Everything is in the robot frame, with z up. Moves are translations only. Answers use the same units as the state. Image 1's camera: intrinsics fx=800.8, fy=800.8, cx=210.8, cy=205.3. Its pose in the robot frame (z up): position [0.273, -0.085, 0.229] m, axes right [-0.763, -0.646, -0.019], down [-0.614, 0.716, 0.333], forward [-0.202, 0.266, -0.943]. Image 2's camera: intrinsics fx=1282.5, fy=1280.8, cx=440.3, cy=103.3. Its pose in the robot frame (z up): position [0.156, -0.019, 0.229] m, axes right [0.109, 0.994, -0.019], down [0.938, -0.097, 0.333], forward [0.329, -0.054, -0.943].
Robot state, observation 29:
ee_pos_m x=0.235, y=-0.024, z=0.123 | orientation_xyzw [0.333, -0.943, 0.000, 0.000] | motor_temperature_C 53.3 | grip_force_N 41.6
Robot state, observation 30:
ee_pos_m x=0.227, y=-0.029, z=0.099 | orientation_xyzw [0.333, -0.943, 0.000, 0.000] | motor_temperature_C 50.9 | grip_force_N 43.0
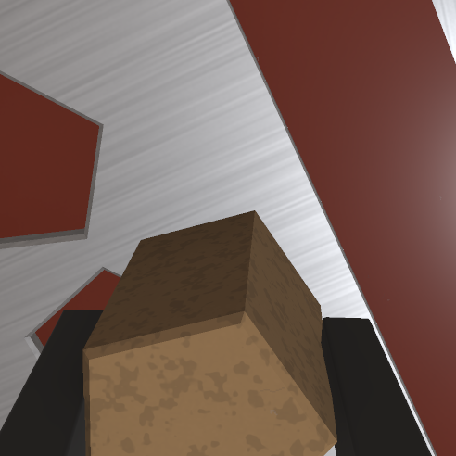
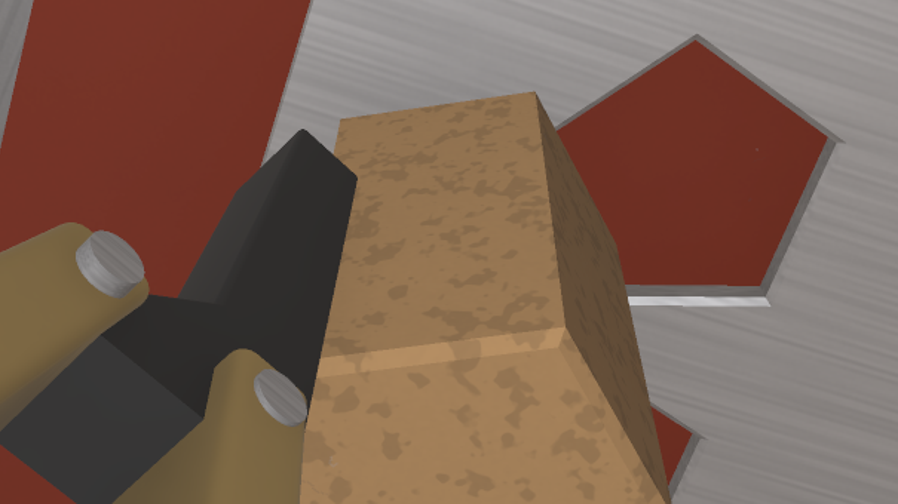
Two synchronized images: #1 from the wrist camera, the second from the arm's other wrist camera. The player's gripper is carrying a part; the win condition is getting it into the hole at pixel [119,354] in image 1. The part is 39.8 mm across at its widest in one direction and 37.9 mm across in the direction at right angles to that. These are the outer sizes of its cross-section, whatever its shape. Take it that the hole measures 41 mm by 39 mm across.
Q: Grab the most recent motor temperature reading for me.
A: 50.9 C

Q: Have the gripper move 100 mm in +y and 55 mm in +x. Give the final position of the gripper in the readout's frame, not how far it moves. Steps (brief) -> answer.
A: Now at x=0.227, y=-0.029, z=0.099
Move by x=0.055, y=0.100, z=0.000
x: 0.227 + 0.055 = 0.282
y: -0.029 + 0.100 = 0.071
z: 0.099 + 0.000 = 0.099
So: x=0.282, y=0.071, z=0.099

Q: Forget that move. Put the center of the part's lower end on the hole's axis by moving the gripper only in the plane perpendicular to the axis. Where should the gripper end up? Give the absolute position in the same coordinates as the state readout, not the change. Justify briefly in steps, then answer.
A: Now at x=0.227, y=-0.029, z=0.099
Move by x=0.005, y=0.032, z=0.000
x: 0.227 + 0.005 = 0.232
y: -0.029 + 0.032 = 0.003
z: 0.099 + 0.000 = 0.099
So: x=0.232, y=0.003, z=0.099
